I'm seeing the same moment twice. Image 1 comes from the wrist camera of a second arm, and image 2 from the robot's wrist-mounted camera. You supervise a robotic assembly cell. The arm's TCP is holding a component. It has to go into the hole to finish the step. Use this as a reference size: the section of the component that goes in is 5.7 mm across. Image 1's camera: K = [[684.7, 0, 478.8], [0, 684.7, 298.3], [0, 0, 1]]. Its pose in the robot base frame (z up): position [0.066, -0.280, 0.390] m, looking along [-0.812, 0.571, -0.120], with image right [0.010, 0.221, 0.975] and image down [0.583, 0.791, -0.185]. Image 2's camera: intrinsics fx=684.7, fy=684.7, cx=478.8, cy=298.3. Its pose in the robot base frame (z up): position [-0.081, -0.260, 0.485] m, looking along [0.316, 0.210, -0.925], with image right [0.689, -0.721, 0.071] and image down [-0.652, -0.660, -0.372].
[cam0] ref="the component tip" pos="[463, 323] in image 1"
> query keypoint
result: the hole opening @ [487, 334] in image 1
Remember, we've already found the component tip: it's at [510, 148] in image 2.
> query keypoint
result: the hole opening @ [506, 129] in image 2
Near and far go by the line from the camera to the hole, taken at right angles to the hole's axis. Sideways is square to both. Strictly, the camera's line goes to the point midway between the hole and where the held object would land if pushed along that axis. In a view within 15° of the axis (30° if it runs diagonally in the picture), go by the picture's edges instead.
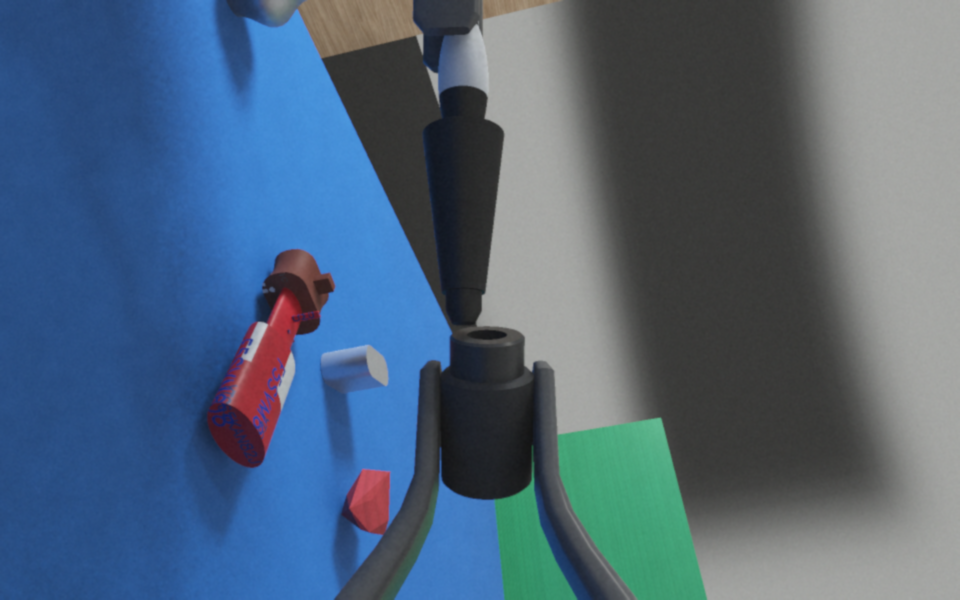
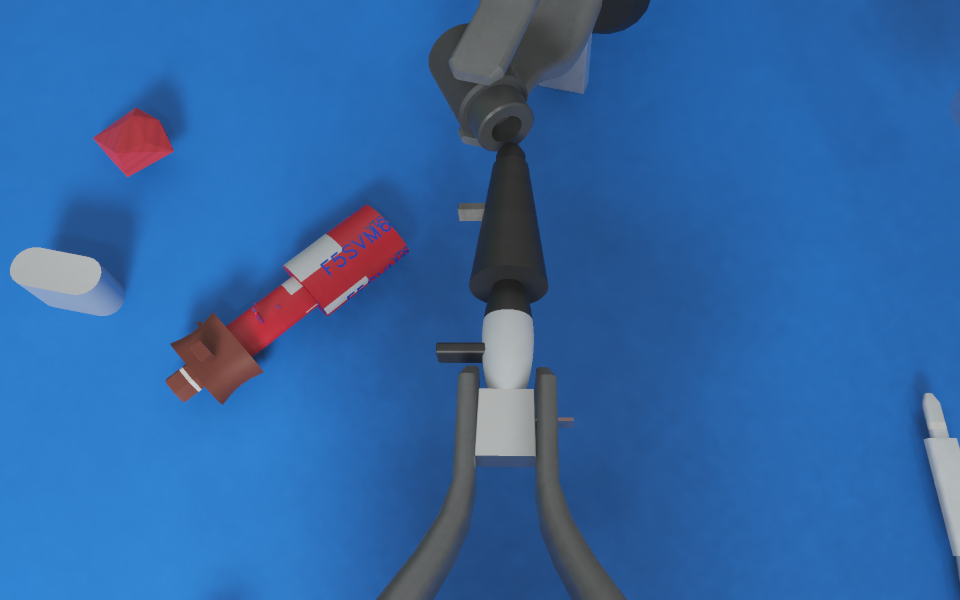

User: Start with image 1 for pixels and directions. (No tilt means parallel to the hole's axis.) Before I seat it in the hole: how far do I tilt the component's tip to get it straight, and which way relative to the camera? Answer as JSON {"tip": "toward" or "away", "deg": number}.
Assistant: {"tip": "away", "deg": 24}

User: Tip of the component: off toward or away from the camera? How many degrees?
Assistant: Toward, 24°

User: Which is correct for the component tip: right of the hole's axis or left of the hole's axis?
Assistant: Left

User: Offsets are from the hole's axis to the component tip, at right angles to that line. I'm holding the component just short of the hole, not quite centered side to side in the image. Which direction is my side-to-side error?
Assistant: Leftward.

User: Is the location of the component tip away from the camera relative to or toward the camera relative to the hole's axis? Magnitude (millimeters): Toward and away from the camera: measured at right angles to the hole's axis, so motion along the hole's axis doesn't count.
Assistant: Away, 0.1 mm
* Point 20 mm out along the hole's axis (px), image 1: [487, 203]
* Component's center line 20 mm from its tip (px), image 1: [463, 200]
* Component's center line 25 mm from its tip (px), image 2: [509, 256]
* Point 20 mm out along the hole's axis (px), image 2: [552, 204]
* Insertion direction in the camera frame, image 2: [-0.38, -0.78, 0.51]
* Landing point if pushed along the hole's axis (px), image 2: [507, 142]
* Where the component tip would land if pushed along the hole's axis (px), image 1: [463, 334]
